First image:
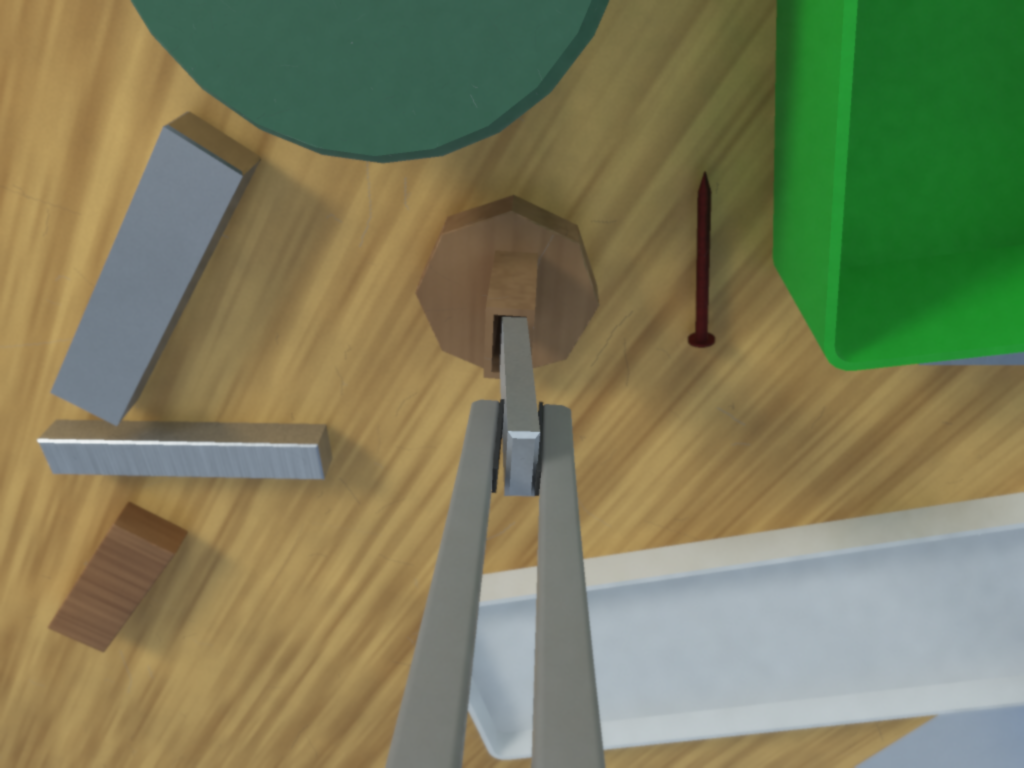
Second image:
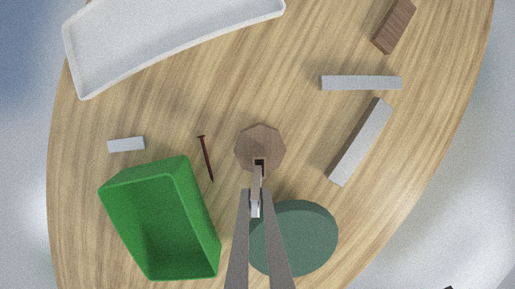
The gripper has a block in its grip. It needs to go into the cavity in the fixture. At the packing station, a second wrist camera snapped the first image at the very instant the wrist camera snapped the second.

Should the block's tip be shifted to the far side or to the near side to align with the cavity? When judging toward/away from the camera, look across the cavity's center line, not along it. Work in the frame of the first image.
Far side
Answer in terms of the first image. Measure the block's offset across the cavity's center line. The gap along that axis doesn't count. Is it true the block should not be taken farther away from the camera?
No
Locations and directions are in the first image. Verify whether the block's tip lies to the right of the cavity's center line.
Yes
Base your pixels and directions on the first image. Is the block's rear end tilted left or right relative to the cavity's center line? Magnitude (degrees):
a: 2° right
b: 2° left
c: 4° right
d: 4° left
c
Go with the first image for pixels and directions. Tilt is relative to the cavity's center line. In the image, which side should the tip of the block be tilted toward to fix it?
Right
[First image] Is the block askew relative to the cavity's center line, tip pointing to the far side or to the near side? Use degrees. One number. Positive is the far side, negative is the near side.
5
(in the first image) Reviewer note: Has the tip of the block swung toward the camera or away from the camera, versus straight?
The tip has swung 5° away from the camera.
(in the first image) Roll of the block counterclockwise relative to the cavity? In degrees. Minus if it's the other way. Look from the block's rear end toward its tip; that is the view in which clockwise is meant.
0
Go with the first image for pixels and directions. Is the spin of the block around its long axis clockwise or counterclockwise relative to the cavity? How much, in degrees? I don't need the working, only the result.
0°
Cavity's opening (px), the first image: x=508, y=345
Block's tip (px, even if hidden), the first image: x=513, y=343
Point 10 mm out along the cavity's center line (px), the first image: x=506, y=365
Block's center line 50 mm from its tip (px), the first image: x=521, y=455
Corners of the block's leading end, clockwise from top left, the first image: x=506, y=318, x=522, y=319, x=519, y=366, x=503, y=365
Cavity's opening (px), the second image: x=259, y=168
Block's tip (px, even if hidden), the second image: x=258, y=172
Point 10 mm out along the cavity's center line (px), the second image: x=259, y=172
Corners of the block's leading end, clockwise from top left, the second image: x=255, y=165, x=260, y=165, x=260, y=179, x=256, y=179
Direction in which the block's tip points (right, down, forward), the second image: [0.04, -0.36, 0.93]
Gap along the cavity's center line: 3 mm
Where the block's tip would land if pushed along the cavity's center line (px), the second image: x=258, y=171
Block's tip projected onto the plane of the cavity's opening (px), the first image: x=513, y=336
